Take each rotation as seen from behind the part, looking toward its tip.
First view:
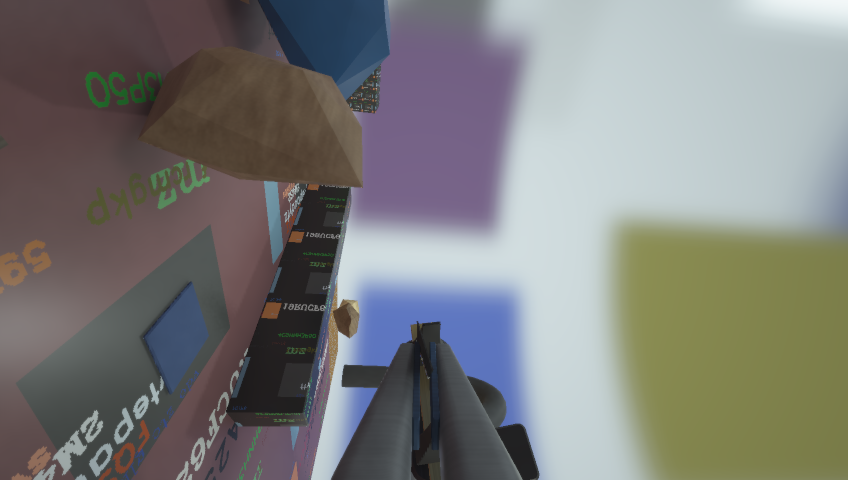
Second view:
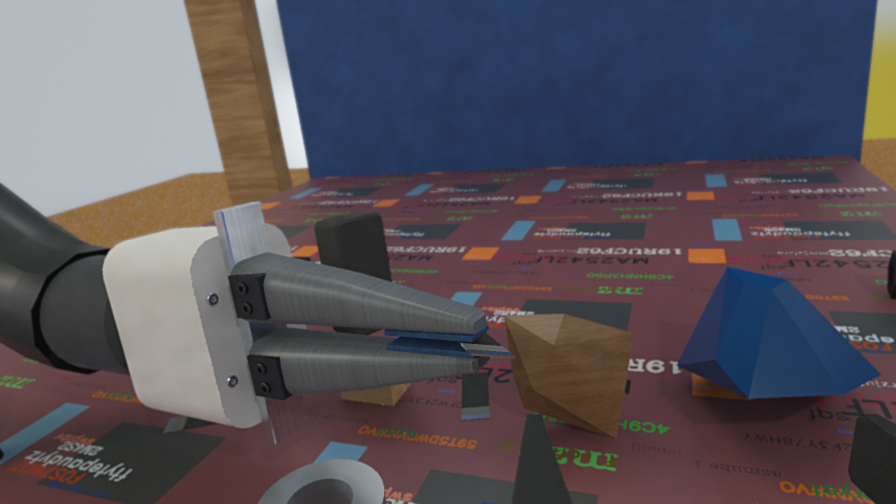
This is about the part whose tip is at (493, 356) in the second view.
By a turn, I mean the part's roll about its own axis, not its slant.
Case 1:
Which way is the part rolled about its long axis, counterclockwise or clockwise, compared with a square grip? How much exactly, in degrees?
19° counterclockwise
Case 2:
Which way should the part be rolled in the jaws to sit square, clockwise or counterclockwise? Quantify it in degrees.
19° clockwise
